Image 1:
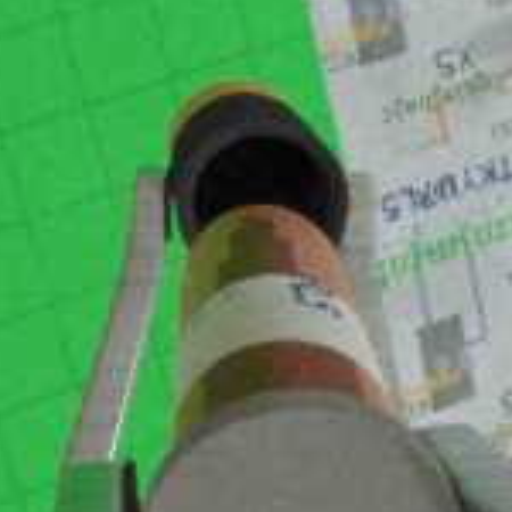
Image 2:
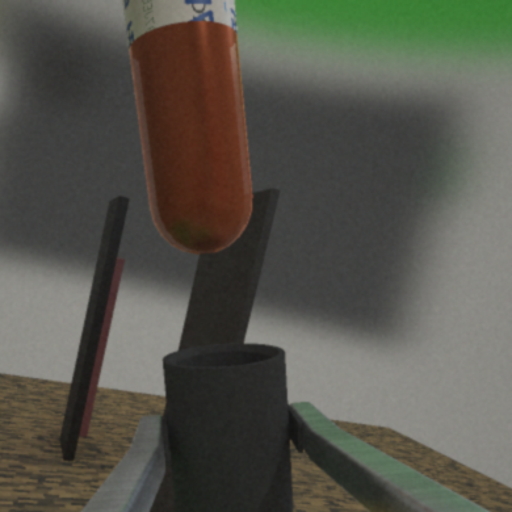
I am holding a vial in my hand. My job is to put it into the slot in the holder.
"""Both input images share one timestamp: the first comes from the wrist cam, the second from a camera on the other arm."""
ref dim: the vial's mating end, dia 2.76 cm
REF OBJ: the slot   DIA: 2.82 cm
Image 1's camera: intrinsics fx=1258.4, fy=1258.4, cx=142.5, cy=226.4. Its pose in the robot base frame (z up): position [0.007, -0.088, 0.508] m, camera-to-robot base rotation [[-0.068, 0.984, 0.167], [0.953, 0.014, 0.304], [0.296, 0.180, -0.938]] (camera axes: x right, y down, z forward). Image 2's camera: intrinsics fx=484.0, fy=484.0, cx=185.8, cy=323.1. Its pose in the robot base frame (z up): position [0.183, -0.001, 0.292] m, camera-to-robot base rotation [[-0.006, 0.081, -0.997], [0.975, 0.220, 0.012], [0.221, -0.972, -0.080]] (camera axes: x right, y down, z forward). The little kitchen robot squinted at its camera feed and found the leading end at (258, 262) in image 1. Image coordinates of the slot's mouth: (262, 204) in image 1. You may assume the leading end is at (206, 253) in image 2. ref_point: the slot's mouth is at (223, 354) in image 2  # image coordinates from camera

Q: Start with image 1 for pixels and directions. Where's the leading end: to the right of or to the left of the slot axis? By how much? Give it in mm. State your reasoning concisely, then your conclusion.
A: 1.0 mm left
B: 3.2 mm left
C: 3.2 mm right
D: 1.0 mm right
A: Leading end at (258, 262), slot at (262, 204)
Gap along the axis ≈ 29.4 mm
Pushed straight in, it lands at (246, 227)
Its miss has a component of 15.7 px to the left
Scale that way ≈ 4.9 px/mm
Offset = 15.7 / 4.9 = 3.2 mm
=> B
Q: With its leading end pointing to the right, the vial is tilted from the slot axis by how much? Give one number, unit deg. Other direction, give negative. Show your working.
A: Leading end at (258, 262)
50 mm back along its center line: (272, 361)
If it were straight, that would be at (289, 347)
The difference has a component of 16.0 px to the left
At about 6.99 px/mm, that's 16.0 / 6.99 = 2.3 mm
Its back end leans asin(2.3 / 50) = 3° that way, so its leading end points to the right
=> +3
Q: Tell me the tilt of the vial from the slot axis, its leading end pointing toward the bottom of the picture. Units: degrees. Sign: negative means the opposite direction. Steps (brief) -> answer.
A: Leading end at (258, 262)
50 mm back along its center line: (272, 361)
If it were straight, that would be at (289, 347)
The difference has a component of 14.5 px toward the bottom of the picture
At about 6.68 px/mm, that's 14.5 / 6.68 = 2.2 mm
Its back end leans asin(2.2 / 50) = 3° that way, so its leading end points toward the top of the picture
=> -3
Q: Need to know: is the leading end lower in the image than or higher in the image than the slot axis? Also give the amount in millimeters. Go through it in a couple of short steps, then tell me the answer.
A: Leading end at (258, 262), slot at (262, 204)
Gap along the axis ≈ 29.4 mm
Pushed straight in, it lands at (246, 227)
Its miss has a component of 22.9 px toward the bottom of the picture
Scale that way ≈ 4.8 px/mm
Offset = 22.9 / 4.8 = 4.8 mm
=> lower, 4.8 mm
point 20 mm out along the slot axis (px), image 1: (271, 225)
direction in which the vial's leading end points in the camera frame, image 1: [0.05, -0.26, 0.97]
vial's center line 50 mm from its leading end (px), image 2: (184, 56)
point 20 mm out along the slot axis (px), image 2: (218, 285)
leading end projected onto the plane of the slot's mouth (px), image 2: (214, 358)
